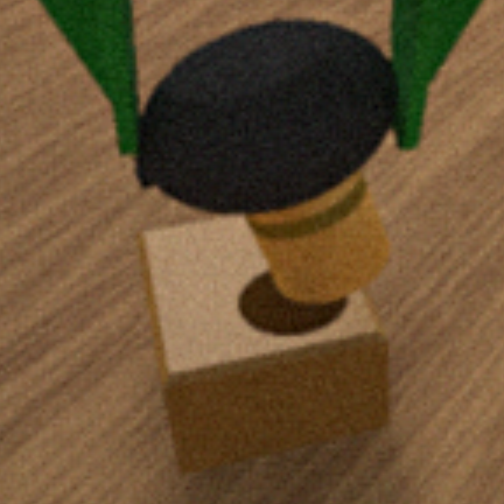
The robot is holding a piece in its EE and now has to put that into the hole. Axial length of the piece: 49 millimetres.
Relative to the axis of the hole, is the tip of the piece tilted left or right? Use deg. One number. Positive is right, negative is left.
16

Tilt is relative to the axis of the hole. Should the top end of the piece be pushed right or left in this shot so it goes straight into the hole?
Right.
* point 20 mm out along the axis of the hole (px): (286, 231)
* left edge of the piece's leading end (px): (281, 284)

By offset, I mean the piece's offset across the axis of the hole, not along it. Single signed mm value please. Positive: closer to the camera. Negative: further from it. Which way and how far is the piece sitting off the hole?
18

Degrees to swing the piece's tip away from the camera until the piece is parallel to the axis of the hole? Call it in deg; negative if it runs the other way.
6

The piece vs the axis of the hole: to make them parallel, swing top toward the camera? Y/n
yes
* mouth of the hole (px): (293, 299)
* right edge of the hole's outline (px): (348, 294)

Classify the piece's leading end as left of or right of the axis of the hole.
right

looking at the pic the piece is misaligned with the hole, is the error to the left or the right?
to the right
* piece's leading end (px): (335, 266)
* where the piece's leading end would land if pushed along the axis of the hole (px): (340, 348)
